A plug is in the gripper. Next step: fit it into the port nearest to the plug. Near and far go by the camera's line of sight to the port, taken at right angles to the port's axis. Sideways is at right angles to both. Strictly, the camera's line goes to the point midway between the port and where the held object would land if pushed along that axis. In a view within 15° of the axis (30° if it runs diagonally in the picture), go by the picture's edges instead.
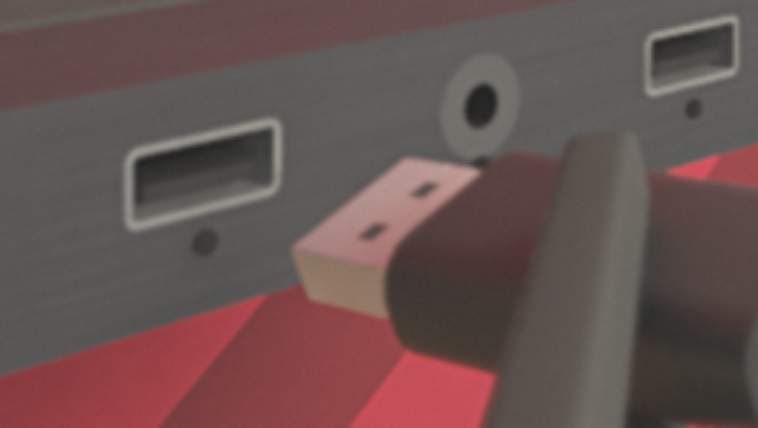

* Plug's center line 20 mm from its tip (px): [546, 265]
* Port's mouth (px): [205, 172]
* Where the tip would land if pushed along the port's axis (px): [273, 199]
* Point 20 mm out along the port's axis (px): [370, 226]

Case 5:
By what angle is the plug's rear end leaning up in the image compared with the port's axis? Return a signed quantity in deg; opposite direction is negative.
4

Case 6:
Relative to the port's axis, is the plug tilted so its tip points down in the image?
Yes

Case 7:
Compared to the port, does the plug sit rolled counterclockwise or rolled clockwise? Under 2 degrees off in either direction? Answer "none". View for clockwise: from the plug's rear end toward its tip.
Counterclockwise

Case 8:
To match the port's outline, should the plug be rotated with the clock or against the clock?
with

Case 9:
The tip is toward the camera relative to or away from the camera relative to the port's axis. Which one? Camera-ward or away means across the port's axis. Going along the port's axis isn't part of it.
Away
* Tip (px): [358, 226]
